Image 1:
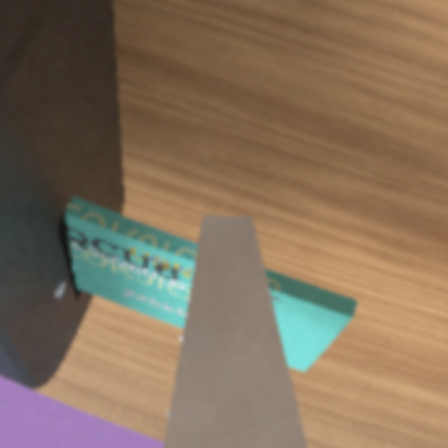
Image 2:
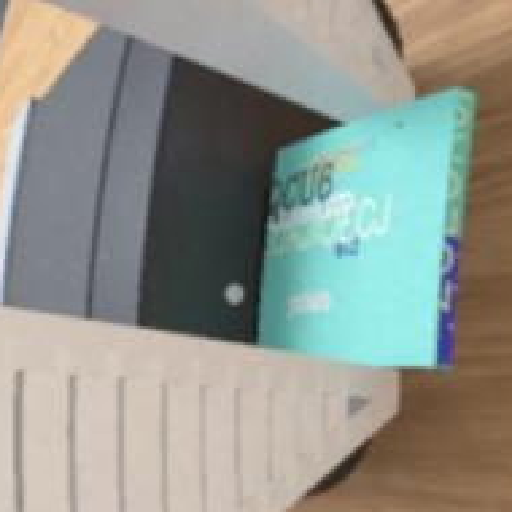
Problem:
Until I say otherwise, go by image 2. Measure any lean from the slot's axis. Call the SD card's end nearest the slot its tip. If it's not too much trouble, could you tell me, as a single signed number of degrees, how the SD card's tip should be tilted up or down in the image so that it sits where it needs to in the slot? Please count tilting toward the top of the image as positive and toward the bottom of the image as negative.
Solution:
-2°
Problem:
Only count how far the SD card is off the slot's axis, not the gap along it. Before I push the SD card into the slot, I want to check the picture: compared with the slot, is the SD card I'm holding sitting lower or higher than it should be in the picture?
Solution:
higher
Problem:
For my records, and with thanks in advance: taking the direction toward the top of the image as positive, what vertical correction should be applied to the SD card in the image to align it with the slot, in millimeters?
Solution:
-4.4 mm
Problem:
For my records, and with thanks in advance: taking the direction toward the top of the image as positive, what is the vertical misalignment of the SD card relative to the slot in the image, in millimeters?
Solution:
+4.4 mm
